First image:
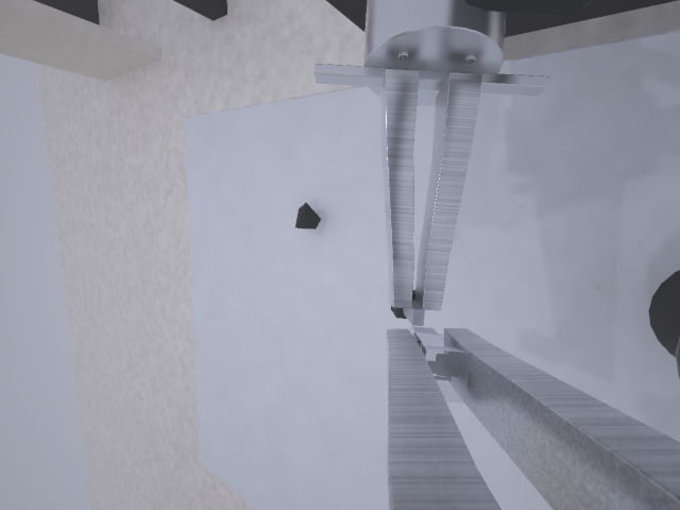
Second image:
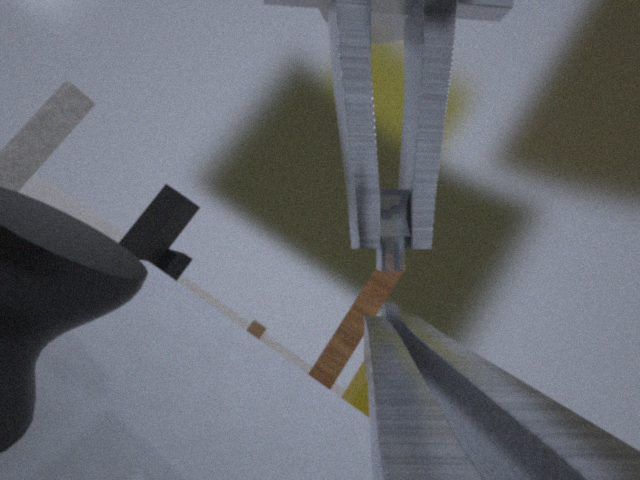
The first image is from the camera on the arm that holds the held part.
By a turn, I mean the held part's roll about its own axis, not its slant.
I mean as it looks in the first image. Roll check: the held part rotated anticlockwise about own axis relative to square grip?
no
